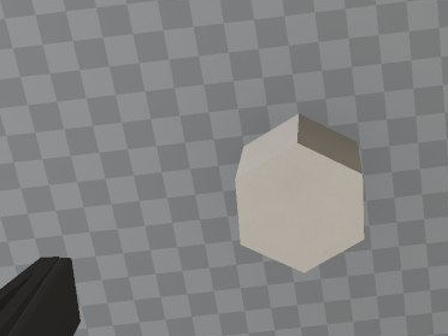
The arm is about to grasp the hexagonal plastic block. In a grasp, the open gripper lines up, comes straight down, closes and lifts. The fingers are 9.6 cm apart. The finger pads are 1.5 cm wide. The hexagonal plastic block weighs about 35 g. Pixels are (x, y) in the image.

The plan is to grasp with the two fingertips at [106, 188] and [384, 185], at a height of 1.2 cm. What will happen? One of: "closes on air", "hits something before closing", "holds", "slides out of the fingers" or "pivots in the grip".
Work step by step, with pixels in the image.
Way in: clear.
The fingers overlap it by 1.5 cm from their tips.
Width at the pads: 4.0 cm
Once gripped, the pads press on it head-on.
Weight: about 35 g
Center of mass: [301, 191], 0.1 cm horizontally from the middle of where it's gripped
The pads can hold that.
Answer: holds
